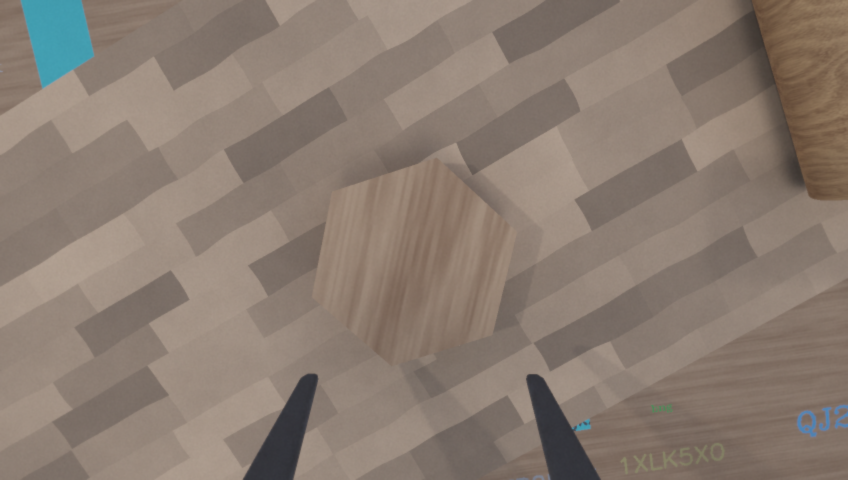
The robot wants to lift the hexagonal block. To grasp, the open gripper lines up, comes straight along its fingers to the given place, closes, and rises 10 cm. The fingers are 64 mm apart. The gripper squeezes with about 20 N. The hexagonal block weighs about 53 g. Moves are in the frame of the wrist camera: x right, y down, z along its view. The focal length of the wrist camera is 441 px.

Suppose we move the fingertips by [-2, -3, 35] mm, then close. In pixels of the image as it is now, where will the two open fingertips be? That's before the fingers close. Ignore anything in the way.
[334, 342] and [500, 342]

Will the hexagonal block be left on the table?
Yes.
